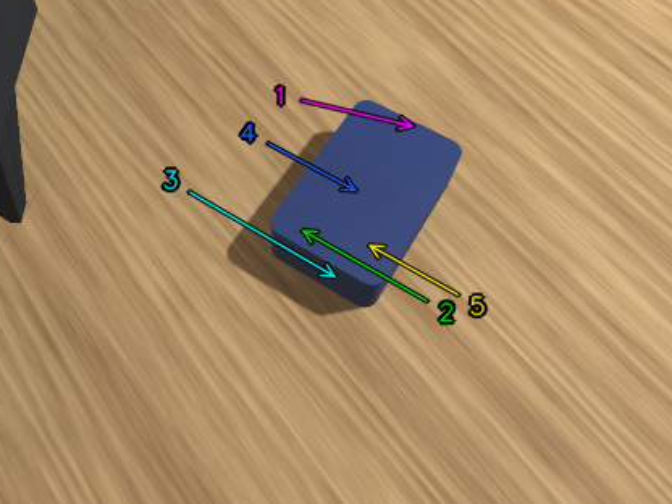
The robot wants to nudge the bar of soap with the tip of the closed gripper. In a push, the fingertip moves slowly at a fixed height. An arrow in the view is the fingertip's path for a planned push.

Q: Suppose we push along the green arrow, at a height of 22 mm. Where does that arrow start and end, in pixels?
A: From [427, 301] to [303, 230]

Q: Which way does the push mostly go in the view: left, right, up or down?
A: left

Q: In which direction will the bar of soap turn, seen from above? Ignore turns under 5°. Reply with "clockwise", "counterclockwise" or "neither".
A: clockwise
